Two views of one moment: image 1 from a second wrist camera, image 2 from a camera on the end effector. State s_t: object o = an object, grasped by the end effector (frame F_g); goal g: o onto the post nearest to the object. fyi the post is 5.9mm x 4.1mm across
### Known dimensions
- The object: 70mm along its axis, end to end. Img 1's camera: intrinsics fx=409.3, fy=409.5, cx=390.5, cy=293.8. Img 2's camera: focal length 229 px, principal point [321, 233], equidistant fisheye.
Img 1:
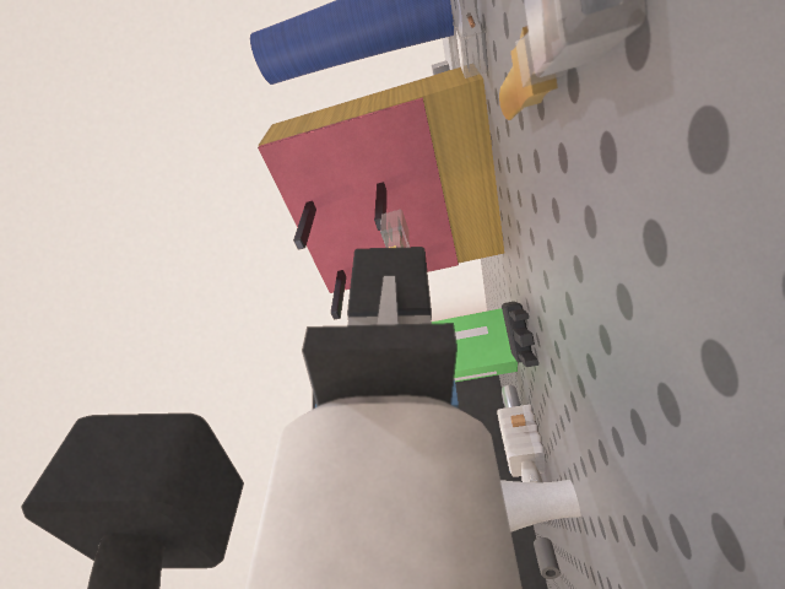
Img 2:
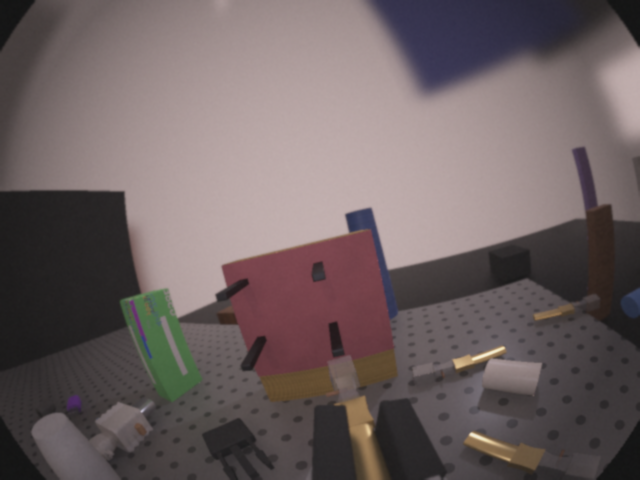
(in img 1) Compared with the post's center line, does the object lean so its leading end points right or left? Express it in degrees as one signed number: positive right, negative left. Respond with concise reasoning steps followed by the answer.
Leading end at [395, 222]
20 mm back along its center line: [395, 246]
If it were straight, that would be at [395, 247]
The difference has a component of 0.5 px left
At about 2.45 px/mm, that's 0.5 / 2.45 = 0.2 mm
Its rear end leans asin(0.2 / 20) = 1° that way, so its leading end points right
Answer: +1

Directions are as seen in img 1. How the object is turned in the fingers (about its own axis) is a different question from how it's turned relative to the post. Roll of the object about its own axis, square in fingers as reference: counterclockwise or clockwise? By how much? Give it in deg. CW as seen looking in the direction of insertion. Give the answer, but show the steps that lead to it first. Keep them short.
Across its leading end, its midline runs from [385, 225] to [405, 219]
Square in the fingers, that would run from [384, 222] to [406, 222]
So it's rolled about 16° counterclockwise
Answer: counterclockwise, 16°

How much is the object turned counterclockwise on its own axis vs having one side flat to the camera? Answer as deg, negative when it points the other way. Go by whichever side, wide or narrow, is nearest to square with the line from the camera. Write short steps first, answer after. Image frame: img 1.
Across its leading end, its midline runs from [385, 225] to [405, 219]
Square to the camera, that would run from [384, 222] to [406, 222]
So it's rolled about 18° counterclockwise
Answer: +18

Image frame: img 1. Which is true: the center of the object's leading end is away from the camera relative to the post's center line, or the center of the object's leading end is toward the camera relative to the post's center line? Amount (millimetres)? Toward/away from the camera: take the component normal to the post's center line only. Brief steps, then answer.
Img 1: leading end at [395, 222], post at [380, 225]
Img 2: leading end at [341, 365], post at [338, 353]
Let g be the gap along the axis, d the offset away from img 1's camera, and s the offset to the right in img 1
s ≈ 6.7 mm
In img 1 it looks -1.6 mm out along the axis: 0.51 g + 0.86 d - 0.03 s = -1.6
In img 2 it looks 6.2 mm out along the axis: 0.5 g - 0.19 d + 0.84 s = 6.2
Solving: g = 0.4 mm, d = -1.9 mm
Answer: toward, 1.9 mm
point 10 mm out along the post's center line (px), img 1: [379, 237]
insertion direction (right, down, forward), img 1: [0.00, -0.65, 0.76]
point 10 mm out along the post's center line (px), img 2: [340, 364]
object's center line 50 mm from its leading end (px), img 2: [361, 442]
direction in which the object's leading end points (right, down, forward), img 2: [-0.05, 0.01, 1.00]
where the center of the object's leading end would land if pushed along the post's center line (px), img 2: [341, 365]
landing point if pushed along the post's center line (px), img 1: [395, 222]

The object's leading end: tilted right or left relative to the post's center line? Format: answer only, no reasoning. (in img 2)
left

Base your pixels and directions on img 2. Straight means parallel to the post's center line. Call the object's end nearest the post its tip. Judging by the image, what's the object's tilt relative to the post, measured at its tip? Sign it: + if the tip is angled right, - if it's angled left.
-2°
